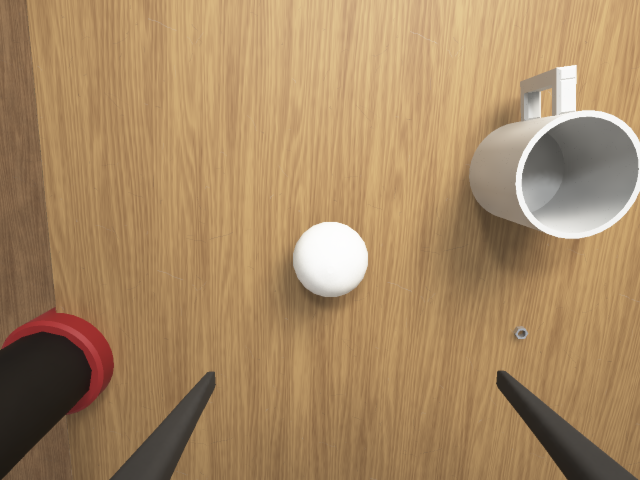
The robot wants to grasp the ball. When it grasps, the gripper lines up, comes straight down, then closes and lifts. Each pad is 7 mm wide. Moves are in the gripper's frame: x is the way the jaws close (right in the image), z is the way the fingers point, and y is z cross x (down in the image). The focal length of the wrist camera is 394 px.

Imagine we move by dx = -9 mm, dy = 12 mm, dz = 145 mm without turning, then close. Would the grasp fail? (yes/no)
yes

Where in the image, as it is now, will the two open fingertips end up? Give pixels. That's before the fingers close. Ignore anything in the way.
(258, 282) and (396, 281)

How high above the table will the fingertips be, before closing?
51 mm
